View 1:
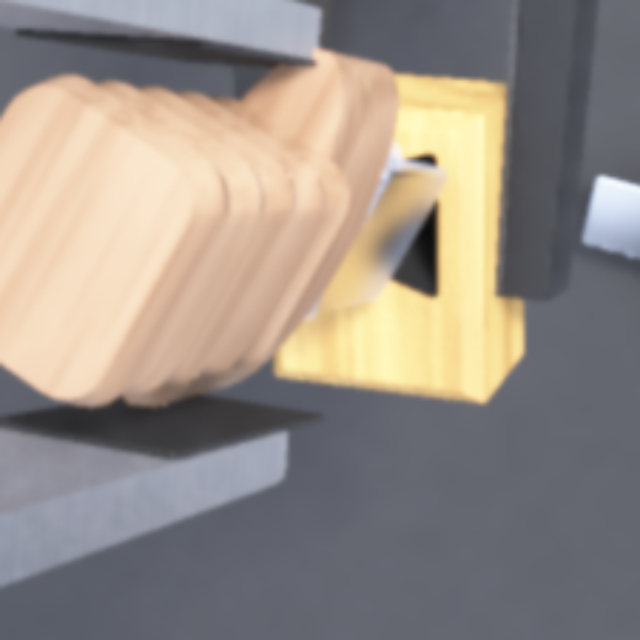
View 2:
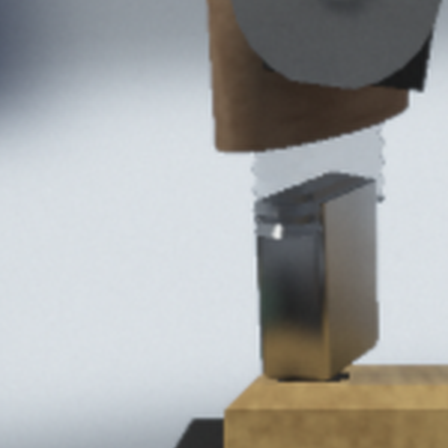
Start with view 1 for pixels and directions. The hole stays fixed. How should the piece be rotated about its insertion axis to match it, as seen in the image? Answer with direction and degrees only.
counterclockwise 26 degrees

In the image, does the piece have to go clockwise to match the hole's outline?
No.

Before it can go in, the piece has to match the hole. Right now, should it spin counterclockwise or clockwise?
counterclockwise

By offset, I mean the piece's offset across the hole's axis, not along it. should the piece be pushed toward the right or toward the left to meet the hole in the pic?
toward the right

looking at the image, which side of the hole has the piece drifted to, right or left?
left

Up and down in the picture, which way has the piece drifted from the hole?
Up

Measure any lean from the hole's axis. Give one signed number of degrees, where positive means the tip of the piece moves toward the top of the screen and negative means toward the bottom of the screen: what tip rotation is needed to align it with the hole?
16

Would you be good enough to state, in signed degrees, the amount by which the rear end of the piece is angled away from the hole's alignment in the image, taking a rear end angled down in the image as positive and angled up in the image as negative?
-16°

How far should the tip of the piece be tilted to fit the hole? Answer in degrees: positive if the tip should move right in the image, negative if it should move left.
+2°

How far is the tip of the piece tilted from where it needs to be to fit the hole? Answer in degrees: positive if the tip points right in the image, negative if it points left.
-2°

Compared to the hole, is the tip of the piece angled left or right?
Left.
